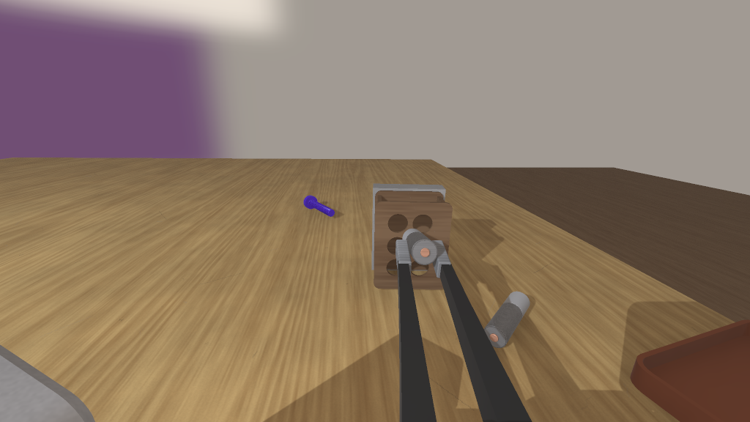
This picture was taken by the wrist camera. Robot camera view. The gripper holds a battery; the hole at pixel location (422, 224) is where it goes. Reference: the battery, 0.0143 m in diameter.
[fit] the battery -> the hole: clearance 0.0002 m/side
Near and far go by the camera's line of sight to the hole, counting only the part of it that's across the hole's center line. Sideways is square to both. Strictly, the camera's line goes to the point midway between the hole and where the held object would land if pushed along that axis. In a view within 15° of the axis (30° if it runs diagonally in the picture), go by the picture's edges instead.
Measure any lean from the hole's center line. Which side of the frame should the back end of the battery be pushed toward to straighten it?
Left

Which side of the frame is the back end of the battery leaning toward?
Right

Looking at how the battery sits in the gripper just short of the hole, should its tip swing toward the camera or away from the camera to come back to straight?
Its tip should swing 13° toward the camera.

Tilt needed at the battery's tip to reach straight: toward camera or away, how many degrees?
Toward, 13°

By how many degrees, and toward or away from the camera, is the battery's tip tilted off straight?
13 degrees, away from the camera.

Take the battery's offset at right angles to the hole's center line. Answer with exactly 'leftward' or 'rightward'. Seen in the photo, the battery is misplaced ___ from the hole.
leftward

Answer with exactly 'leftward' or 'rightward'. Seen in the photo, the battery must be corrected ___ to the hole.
rightward

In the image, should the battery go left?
No

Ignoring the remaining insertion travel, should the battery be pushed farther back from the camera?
No.

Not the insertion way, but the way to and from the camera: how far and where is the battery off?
3 mm too far from the camera

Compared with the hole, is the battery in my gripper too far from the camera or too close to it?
It's too far from the camera.
